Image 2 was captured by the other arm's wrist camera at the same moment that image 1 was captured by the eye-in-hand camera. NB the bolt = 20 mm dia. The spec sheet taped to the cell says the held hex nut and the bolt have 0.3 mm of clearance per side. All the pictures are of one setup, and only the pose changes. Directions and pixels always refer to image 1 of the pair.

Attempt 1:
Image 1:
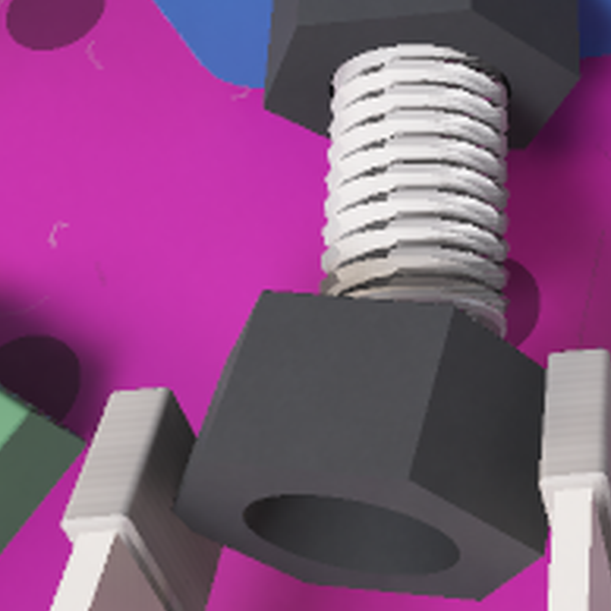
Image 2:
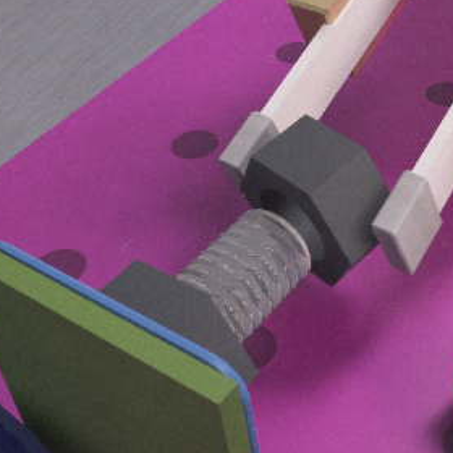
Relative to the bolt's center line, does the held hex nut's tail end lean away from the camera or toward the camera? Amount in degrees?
Toward, 6 degrees

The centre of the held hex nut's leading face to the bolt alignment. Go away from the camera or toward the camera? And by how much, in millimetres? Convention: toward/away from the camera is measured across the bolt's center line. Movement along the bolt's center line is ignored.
Away, 1.8 mm
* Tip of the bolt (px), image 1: (414, 336)

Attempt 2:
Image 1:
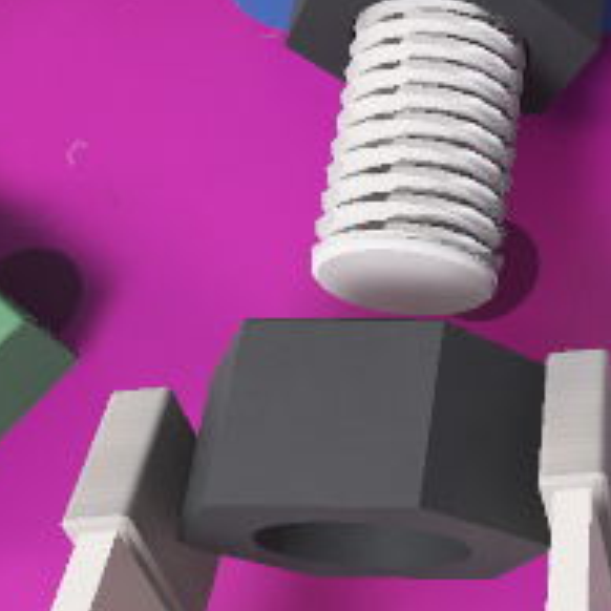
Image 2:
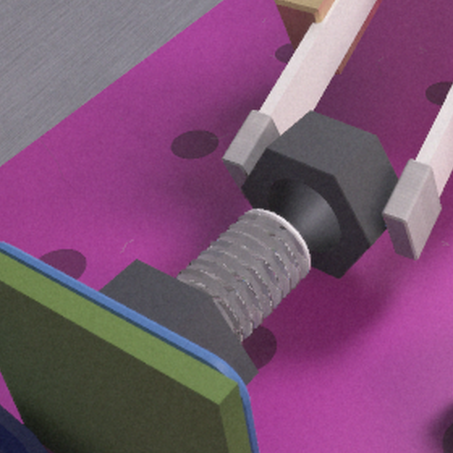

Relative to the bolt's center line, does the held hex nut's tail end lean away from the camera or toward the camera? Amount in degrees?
0 degrees

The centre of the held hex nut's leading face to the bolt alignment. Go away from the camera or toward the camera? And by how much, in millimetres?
Away, 0.2 mm
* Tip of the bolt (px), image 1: (404, 284)

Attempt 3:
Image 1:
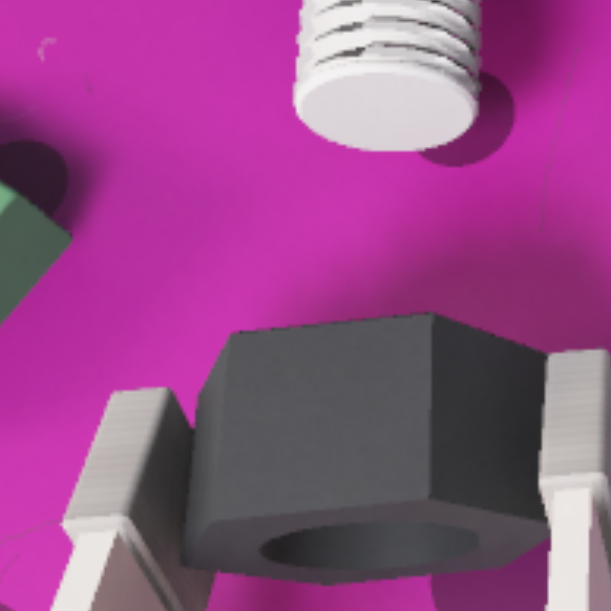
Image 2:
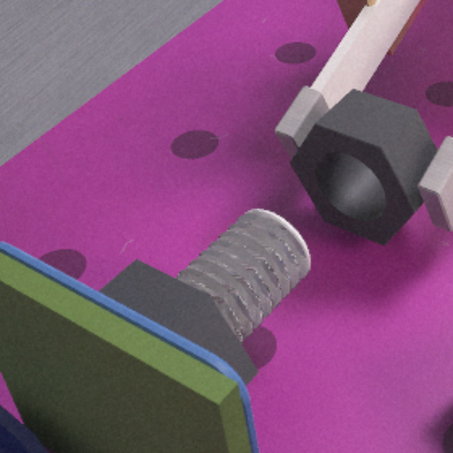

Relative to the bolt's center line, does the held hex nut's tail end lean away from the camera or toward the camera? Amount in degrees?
Toward, 1 degree

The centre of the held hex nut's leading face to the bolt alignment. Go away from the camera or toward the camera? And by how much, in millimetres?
Toward, 4.0 mm
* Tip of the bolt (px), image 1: (387, 114)

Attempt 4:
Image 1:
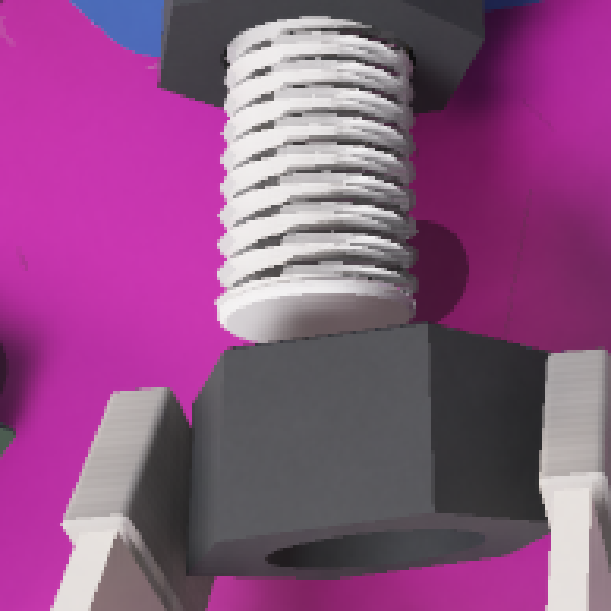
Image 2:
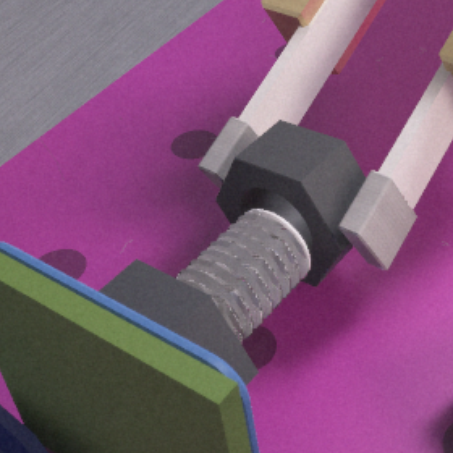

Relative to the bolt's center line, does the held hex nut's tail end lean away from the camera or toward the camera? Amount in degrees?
0 degrees
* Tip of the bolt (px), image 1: (319, 321)
